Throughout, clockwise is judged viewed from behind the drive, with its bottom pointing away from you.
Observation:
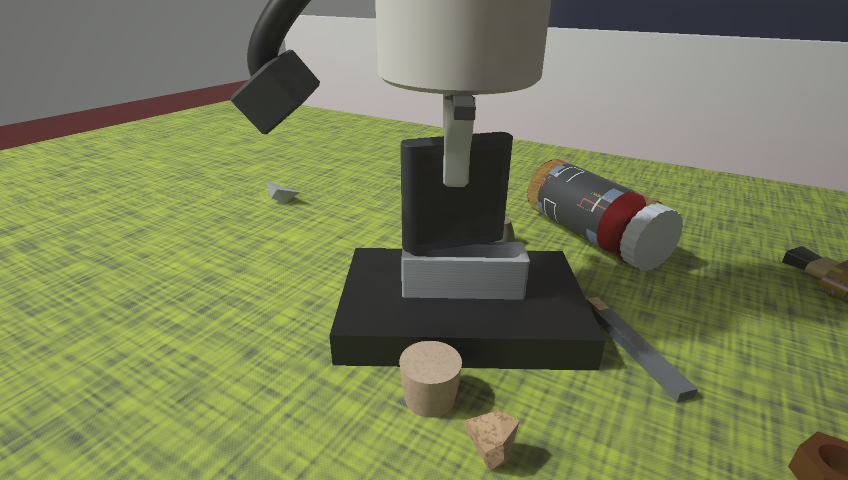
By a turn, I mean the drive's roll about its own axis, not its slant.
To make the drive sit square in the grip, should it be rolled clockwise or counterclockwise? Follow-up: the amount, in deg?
clockwise, 17°
